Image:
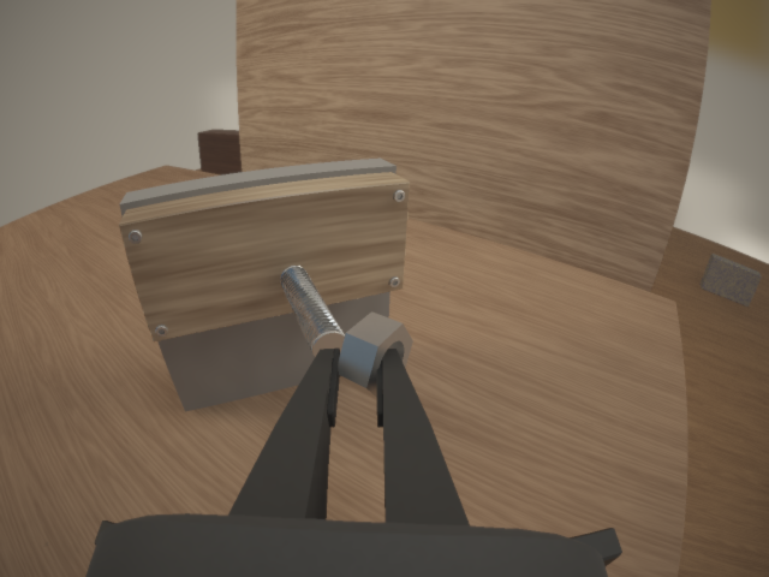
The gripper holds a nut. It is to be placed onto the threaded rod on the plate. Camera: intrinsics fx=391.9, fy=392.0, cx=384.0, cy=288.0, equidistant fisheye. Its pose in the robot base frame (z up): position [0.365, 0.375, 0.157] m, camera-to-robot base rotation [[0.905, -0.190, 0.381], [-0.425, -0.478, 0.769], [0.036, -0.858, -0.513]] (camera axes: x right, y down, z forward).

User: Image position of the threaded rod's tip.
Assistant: (330, 346)
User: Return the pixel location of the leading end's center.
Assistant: (360, 349)
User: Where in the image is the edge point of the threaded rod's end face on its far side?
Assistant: (337, 358)
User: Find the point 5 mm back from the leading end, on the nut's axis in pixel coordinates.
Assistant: (375, 356)
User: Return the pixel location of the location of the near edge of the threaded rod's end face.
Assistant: (322, 334)
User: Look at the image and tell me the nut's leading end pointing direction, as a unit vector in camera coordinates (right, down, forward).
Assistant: [-0.83, -0.28, 0.49]
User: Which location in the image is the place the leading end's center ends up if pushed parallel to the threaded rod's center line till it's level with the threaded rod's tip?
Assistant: (342, 320)
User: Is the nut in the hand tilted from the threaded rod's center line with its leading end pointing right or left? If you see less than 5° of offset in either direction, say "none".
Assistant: left
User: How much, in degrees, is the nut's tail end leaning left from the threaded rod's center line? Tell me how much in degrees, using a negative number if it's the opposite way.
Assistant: -29
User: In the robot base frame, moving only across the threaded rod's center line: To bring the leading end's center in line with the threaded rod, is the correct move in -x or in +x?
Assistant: -x
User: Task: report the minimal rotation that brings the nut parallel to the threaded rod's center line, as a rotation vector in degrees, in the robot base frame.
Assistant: [3, 0, -30]
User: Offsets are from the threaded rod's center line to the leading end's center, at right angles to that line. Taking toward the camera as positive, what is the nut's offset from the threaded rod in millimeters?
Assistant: 6.8 mm
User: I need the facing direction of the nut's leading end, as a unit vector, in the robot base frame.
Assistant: [-0.51, 0.86, -0.05]
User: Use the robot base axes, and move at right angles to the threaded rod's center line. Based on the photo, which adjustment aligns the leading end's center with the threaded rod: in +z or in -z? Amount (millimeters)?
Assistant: -z, 9.0 mm
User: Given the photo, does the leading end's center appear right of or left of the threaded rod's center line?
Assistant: right
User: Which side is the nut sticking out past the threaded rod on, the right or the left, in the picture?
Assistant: right
